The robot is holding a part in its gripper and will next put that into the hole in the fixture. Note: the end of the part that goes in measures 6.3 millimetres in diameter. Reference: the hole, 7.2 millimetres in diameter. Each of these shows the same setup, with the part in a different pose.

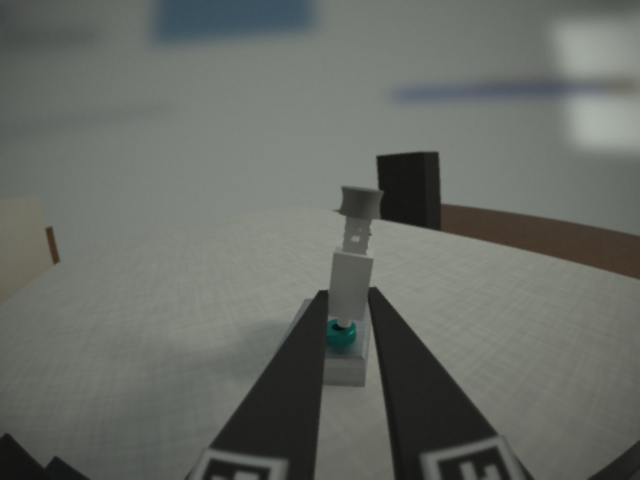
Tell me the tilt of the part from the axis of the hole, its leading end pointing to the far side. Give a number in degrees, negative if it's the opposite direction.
1
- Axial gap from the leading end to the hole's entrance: 2.9 mm

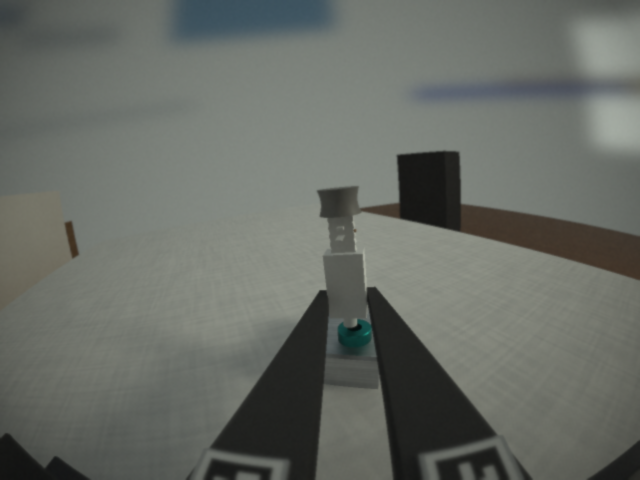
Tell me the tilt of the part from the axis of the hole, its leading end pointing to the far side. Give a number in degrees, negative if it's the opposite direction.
-1
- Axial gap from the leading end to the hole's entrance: 2.4 mm

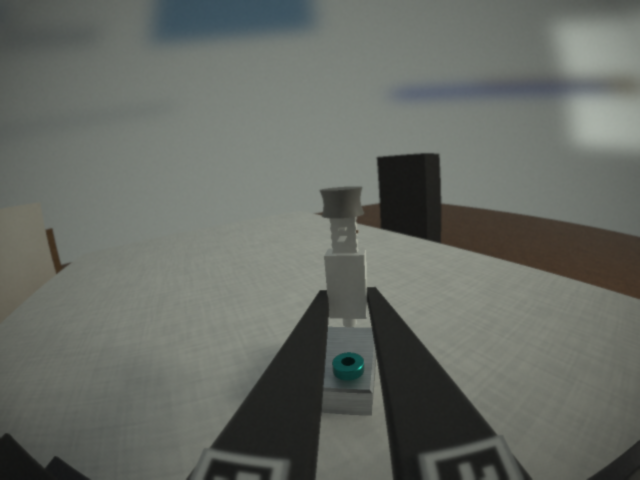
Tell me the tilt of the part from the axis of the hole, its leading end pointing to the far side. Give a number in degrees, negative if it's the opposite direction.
0
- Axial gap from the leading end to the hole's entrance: 22.6 mm

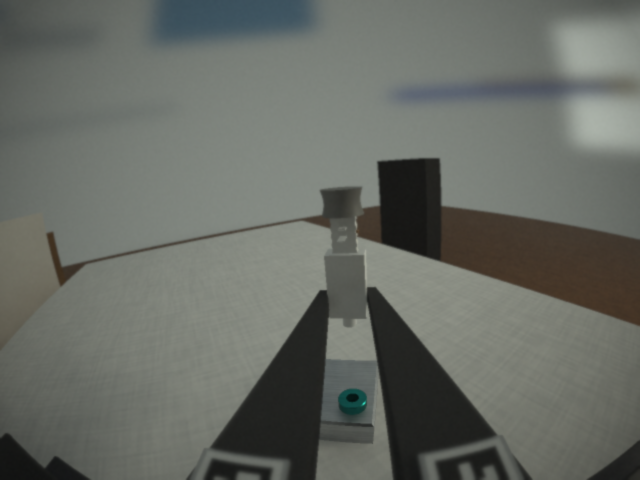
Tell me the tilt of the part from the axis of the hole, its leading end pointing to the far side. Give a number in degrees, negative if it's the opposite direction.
0
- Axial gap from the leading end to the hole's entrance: 50.4 mm

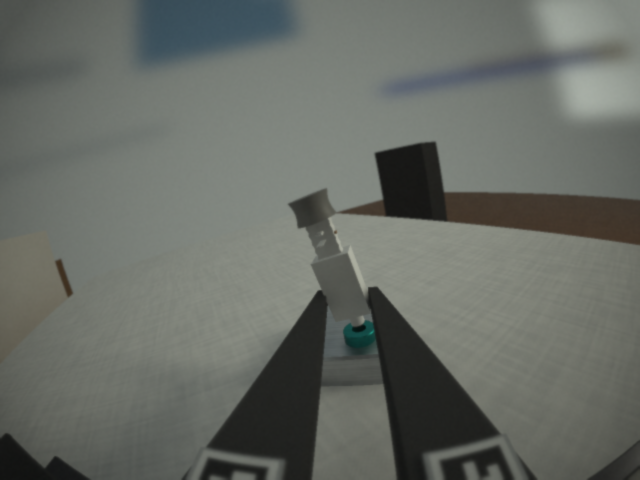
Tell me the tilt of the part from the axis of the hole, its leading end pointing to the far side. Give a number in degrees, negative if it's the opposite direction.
-1
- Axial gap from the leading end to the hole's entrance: 6.9 mm

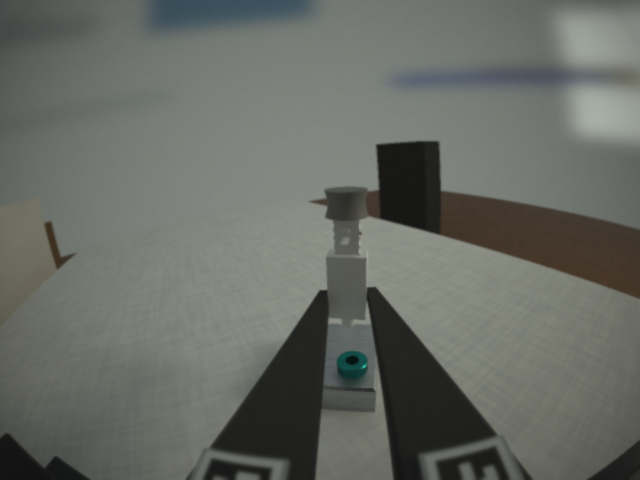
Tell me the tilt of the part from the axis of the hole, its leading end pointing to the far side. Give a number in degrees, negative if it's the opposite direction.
0
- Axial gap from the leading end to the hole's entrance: 24.5 mm

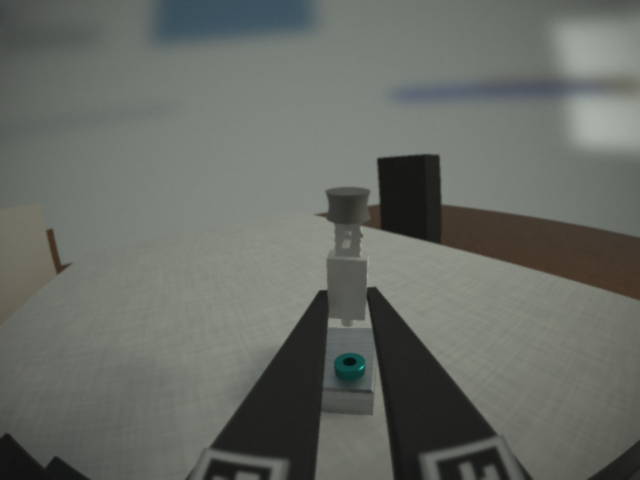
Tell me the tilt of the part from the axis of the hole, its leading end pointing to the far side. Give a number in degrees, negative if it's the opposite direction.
6
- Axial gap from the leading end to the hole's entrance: 23.8 mm

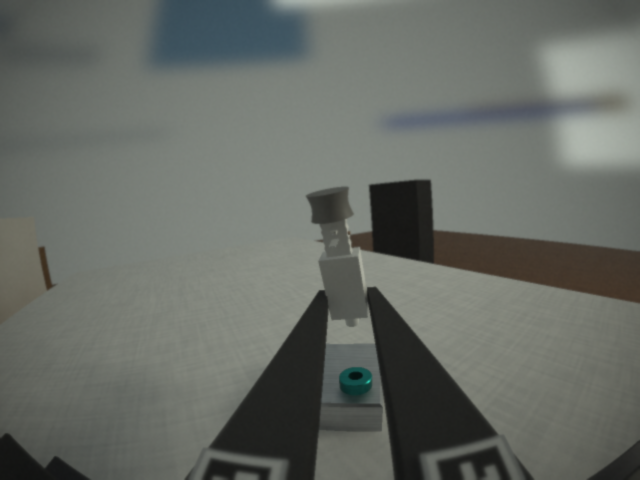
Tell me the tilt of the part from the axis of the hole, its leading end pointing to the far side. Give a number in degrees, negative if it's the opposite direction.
9
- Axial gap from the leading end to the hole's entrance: 25.9 mm
